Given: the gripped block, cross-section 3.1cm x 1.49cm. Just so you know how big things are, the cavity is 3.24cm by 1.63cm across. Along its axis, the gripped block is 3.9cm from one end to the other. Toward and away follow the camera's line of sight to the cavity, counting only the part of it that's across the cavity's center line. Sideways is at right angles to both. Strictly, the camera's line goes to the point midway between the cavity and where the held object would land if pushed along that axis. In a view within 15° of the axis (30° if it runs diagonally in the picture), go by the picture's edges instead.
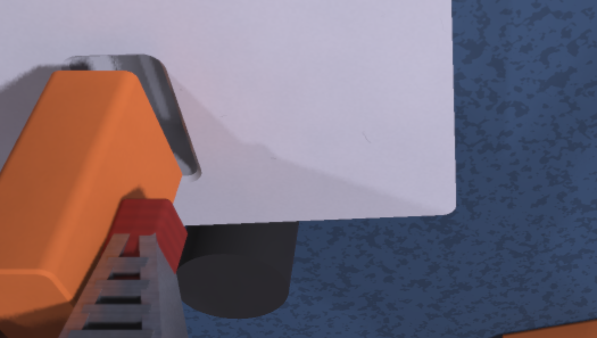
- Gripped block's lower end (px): [122, 127]
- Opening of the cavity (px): [136, 124]
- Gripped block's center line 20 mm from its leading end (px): [84, 218]
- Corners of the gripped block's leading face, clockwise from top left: [52, 70], [133, 70], [182, 175], [112, 175]
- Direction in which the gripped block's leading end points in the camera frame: [0.00, -0.73, 0.69]
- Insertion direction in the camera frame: [-0.06, -0.66, 0.75]
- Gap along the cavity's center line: 4 mm
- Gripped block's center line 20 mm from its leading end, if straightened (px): [87, 212]
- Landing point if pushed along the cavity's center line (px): [128, 112]
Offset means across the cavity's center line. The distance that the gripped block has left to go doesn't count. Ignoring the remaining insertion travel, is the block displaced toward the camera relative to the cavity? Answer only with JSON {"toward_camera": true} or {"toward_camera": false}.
{"toward_camera": true}
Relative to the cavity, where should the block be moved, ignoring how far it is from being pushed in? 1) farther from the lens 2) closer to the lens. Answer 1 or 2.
1
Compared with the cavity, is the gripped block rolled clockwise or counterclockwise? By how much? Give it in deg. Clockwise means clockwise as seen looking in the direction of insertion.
0°
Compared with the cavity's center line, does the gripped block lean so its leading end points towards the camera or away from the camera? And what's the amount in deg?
6° towards
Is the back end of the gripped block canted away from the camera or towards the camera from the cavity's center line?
Away
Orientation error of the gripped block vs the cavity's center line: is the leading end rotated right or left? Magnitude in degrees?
0°
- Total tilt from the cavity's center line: 6°
